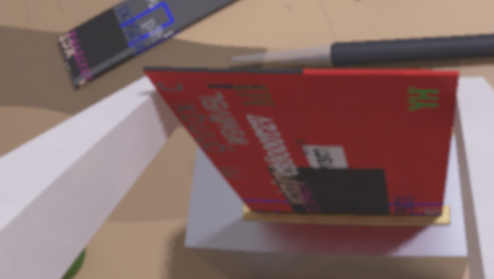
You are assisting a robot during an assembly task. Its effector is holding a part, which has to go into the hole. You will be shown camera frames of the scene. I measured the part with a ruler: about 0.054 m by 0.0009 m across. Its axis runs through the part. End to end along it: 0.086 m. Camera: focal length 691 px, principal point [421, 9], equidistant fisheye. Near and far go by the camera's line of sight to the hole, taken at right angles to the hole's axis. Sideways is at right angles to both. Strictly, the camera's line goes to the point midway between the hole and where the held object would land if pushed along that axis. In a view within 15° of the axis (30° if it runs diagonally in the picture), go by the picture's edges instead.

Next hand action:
It's lined up and straight, so guide it straight in.
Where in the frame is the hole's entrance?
[344, 213]
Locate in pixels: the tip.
[344, 212]
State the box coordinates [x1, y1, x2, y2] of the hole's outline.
[253, 208, 438, 216]
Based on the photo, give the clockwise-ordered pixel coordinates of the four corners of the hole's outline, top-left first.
[254, 208], [438, 212], [438, 216], [253, 212]
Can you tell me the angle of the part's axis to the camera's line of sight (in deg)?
16
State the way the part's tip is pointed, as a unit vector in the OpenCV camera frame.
[0.00, 0.53, 0.85]
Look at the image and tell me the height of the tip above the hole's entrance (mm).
2
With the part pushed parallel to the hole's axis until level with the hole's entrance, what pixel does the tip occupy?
[345, 213]
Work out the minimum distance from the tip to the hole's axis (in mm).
0
